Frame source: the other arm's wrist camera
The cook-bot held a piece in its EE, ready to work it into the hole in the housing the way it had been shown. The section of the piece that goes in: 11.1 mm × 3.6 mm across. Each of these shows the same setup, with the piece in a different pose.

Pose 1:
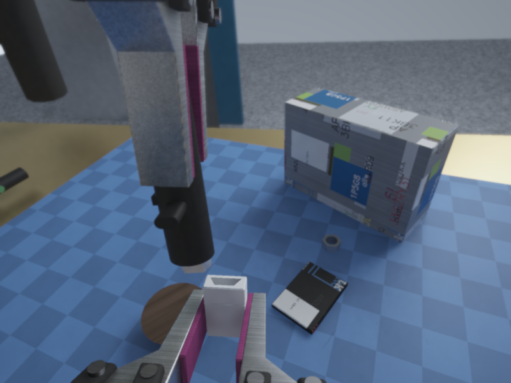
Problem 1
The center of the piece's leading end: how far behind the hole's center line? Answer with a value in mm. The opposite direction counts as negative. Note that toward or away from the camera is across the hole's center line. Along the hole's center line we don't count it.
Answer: -3

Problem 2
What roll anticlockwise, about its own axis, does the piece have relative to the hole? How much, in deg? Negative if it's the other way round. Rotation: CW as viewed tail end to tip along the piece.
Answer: 3

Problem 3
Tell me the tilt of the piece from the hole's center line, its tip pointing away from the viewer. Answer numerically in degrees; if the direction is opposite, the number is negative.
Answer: -1

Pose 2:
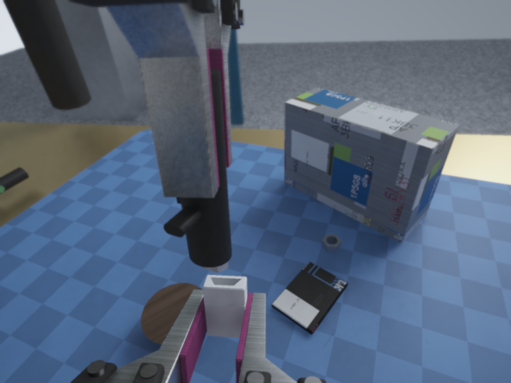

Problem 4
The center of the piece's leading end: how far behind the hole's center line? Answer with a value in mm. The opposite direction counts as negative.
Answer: -2

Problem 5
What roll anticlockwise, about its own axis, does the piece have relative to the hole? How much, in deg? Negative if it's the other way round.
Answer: -19

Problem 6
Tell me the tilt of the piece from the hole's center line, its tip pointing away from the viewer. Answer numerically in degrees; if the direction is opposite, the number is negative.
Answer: 6

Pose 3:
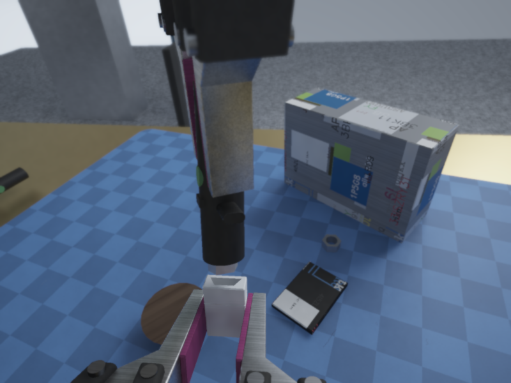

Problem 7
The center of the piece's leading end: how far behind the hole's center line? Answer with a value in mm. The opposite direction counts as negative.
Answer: 0

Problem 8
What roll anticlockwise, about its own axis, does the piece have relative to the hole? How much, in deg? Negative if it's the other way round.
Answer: 24

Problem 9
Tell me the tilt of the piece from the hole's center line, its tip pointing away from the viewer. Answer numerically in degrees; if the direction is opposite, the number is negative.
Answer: -5

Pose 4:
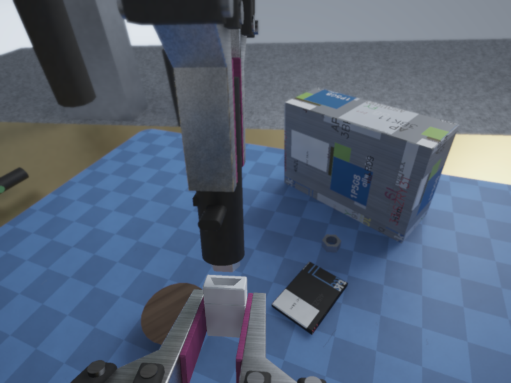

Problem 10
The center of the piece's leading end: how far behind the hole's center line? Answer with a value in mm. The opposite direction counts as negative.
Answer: 0

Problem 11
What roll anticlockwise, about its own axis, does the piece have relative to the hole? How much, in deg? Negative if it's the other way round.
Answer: 0

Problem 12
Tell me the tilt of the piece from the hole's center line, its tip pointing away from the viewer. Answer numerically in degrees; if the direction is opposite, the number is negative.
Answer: 0

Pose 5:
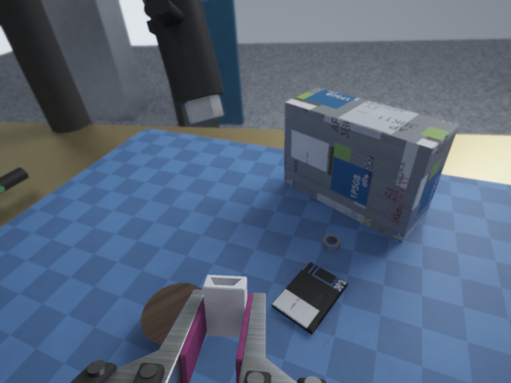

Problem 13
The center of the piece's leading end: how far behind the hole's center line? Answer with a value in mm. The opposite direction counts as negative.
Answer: 3

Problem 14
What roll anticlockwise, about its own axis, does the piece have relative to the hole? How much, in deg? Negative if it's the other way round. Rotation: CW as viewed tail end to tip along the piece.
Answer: 0

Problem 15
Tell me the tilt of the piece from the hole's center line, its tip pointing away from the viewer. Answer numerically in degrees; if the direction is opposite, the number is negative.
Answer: -13
